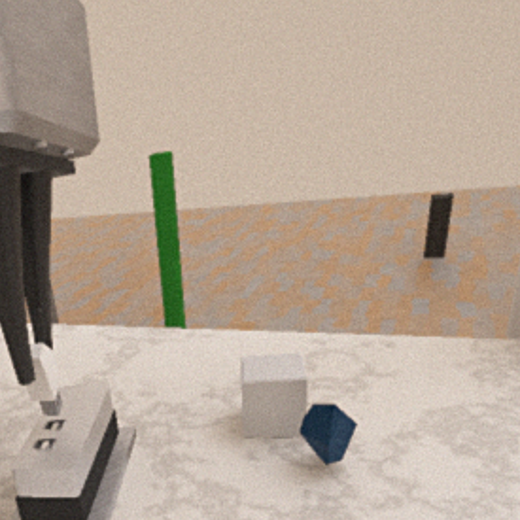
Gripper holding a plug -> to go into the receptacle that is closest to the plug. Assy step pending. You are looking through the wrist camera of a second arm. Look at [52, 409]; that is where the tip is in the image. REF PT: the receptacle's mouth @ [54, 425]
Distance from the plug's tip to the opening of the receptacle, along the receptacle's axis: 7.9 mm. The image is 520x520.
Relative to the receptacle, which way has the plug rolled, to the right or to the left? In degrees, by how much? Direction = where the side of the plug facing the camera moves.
Can't tell exactly from this view: probably between 14° left and 35° right. A closer look or another angle would help.
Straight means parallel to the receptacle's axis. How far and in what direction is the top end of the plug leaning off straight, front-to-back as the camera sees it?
15° toward the camera
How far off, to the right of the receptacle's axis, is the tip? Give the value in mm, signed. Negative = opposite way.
1
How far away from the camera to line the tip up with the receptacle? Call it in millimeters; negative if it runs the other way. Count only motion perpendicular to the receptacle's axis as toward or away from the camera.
1
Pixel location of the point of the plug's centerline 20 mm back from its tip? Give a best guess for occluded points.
[41, 375]
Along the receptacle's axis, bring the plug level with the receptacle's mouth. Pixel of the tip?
[56, 425]
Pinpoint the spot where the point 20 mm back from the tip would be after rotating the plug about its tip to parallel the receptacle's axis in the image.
[44, 368]
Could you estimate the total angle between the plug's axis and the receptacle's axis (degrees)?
16
